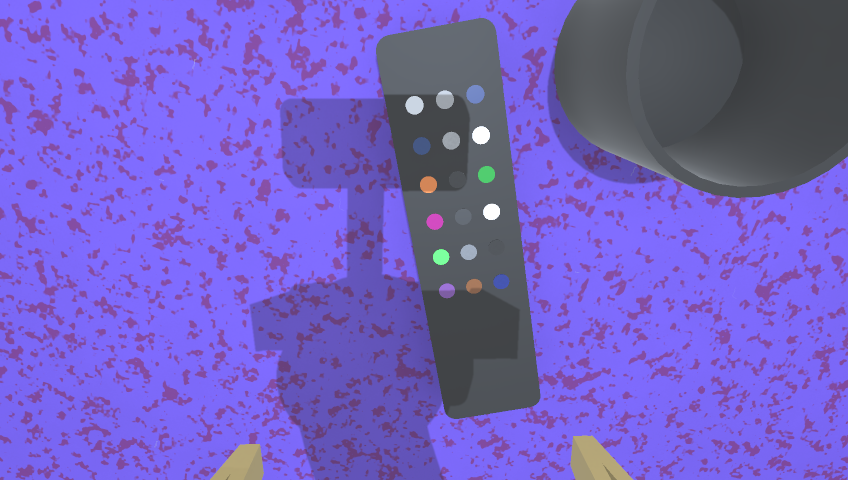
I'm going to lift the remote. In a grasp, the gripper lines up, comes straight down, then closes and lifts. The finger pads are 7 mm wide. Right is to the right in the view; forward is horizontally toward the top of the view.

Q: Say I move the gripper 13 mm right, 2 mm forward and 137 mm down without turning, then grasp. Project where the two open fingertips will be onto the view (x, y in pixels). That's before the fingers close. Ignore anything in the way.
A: [374, 235] and [511, 232]

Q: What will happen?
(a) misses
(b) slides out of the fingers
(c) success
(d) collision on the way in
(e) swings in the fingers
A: d
